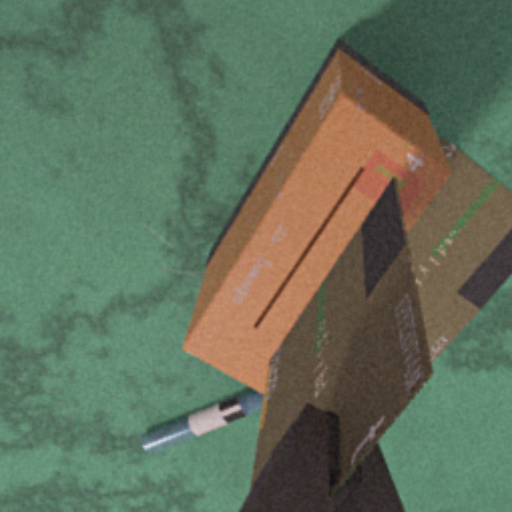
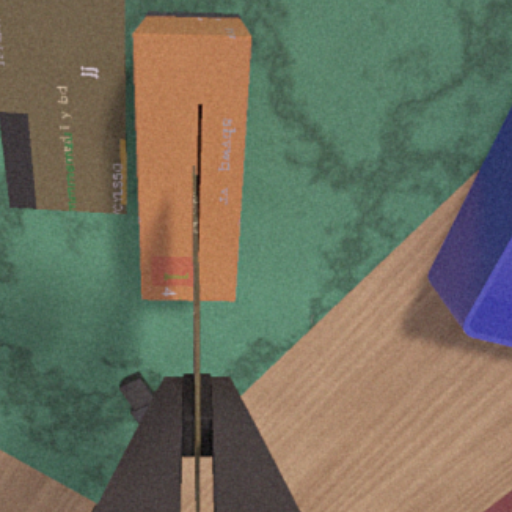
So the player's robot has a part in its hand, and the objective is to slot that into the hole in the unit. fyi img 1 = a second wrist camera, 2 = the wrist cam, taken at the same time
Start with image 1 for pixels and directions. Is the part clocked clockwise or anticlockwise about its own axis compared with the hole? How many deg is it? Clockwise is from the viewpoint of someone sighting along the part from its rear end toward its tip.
anticlockwise, 1 degree
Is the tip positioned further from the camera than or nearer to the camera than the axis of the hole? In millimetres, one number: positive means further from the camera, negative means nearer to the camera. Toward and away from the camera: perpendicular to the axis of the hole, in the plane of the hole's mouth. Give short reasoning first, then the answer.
Image 1: tip at (328, 275), hole at (305, 252)
Image 2: tip at (194, 260), hole at (198, 194)
Let g be the gap along the axis, d the offset away from image 1's camera, and s the offset to the right in image 1
s ≈ 5.8 mm
In image 1 it looks 4.9 mm out along the axis: 0.36 g + 0.93 d - 0.03 s = 4.9
In image 2 it looks 18.5 mm out along the axis: 0.29 g - 0.83 d + 0.48 s = 18.5
Solving: g = 33.1 mm, d = -7.4 mm
=> -7.4
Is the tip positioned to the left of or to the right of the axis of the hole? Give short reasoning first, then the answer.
Tip at (328, 275), hole at (305, 252)
Gap along the axis ≈ 32.8 mm
Pushed straight in, it lands at (327, 226)
Its miss has a component of 21.6 px to the right
Scale that way ≈ 3.7 px/mm
Offset = 21.6 / 3.7 = 5.8 mm
=> right
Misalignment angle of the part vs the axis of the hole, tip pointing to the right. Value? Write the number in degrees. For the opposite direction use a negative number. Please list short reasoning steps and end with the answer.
Tip at (328, 275)
50 mm back along its center line: (325, 383)
If it were straight, that would be at (328, 384)
The difference has a component of 3.5 px to the left
At about 5.41 px/mm, that's 3.5 / 5.41 = 0.6 mm
Its rear end leans asin(0.6 / 50) = 1° that way, so its tip points to the right
=> 1
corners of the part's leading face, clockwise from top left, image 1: (389, 181), (392, 183), (274, 357), (271, 356)
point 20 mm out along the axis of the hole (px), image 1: (304, 282)
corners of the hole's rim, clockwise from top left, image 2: (198, 107), (202, 107), (198, 269), (194, 269)
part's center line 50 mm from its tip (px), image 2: (195, 343)
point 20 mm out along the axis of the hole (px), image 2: (198, 214)
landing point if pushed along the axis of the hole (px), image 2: (194, 222)
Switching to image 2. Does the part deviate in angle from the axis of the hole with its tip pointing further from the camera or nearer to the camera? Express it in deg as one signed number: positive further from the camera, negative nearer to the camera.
0
